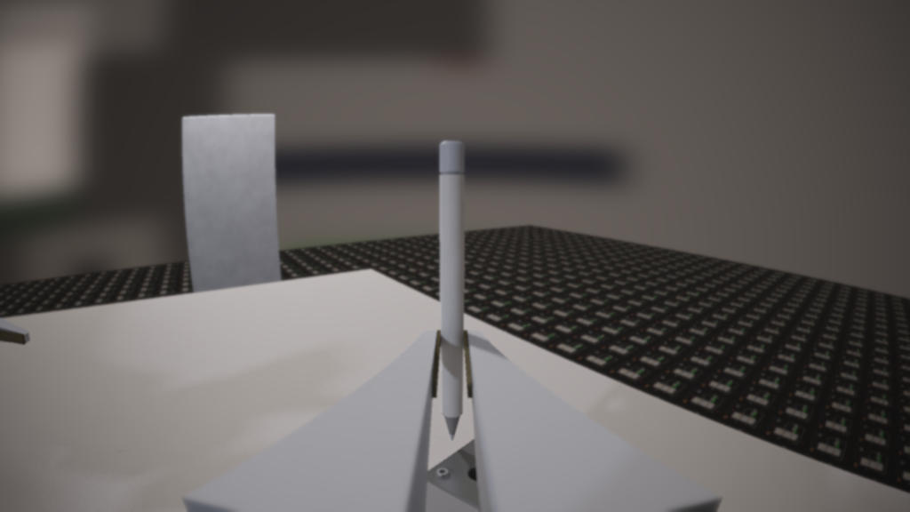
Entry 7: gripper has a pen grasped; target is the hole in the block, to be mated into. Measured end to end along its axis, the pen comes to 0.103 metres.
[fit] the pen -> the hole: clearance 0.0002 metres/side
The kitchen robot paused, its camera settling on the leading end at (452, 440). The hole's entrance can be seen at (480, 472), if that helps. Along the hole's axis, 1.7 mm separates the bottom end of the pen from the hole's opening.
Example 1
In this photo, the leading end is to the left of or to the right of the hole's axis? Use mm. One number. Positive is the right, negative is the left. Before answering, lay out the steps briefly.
Leading end at (452, 440), hole at (480, 472)
Gap along the axis ≈ 1.7 mm
Pushed straight in, it lands at (452, 443)
Its miss has a component of 28.8 px to the left
Scale that way ≈ 2.88 px/mm
Offset = 28.8 / 2.88 = 10.0 mm
Answer: -10.0
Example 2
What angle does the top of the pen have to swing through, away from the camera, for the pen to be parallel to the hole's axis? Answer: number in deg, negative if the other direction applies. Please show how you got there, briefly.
If it were straight, the pen would be seen about 54° from end-on
It's seen about 56° from end-on
Its top leans 56 - 54 = 2° further from the camera, so its leading end points nearer to the camera
Answer: -2
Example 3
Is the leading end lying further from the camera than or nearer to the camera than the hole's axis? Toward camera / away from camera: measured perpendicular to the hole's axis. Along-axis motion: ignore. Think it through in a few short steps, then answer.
Leading end at (452, 440), hole at (480, 472)
Gap along the axis ≈ 1.7 mm
Pushed straight in, it lands at (452, 443)
Its miss has a component of 28.8 px further from the camera
Scale that way ≈ 1.73 px/mm
Offset = 28.8 / 1.73 = 16.6 mm
Answer: Further
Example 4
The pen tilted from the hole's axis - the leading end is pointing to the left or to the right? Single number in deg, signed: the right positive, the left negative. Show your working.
Leading end at (452, 440)
50 mm back along its center line: (452, 310)
If it were straight, that would be at (452, 311)
The difference has a component of 0.6 px to the left
At about 3.12 px/mm, that's 0.6 / 3.12 = 0.2 mm
Its top leans asin(0.2 / 50) = 0° that way
Answer: 0
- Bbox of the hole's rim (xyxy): [468, 465, 492, 480]
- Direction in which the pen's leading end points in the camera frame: [0.00, 0.99, 0.16]
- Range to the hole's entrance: 14.8 cm
